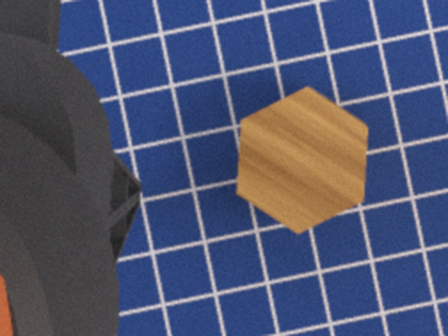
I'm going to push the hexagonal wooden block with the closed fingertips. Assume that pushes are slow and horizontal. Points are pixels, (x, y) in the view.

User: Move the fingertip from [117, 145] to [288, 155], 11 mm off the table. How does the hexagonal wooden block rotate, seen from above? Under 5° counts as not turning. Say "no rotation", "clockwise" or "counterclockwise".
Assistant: no rotation
